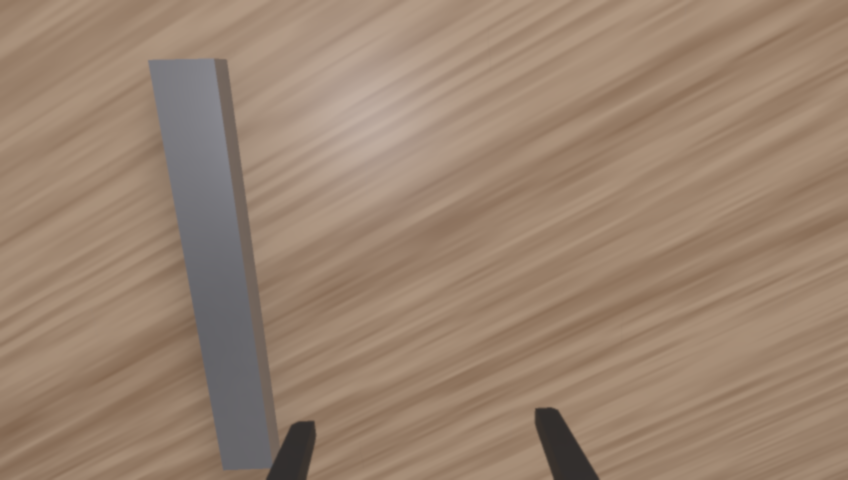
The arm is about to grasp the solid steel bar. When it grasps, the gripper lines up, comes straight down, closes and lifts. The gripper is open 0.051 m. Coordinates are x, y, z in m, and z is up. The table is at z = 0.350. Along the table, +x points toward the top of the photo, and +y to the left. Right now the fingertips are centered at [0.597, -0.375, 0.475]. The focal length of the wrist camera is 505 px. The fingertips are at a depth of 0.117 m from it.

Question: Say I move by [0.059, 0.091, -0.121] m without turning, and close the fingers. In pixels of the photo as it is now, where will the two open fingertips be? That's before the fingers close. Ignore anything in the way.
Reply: [136, 119] and [259, 113]

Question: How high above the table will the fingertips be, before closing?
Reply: 0.005 m

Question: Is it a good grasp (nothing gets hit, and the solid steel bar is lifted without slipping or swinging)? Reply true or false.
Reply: false
